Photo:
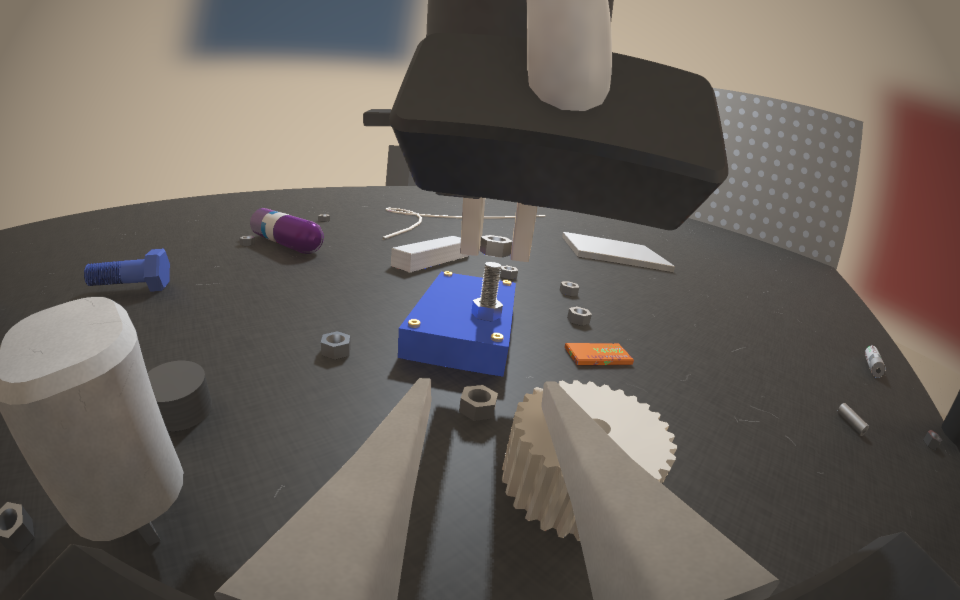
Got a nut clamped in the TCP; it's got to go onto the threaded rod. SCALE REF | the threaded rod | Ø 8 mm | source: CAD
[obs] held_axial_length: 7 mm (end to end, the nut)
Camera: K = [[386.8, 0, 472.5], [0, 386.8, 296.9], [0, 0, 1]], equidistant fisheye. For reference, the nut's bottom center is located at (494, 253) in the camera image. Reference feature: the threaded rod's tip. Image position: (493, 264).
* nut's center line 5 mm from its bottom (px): (496, 242)
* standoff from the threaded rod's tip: 6 mm
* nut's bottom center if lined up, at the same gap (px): (494, 252)
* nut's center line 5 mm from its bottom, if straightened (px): (496, 242)
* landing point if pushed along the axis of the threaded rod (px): (493, 265)
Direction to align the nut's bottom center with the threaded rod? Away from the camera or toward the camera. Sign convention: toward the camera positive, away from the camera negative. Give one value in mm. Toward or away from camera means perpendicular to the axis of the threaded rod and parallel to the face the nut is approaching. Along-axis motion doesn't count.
-3
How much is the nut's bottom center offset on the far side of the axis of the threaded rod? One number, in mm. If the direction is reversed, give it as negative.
-3
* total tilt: 0°
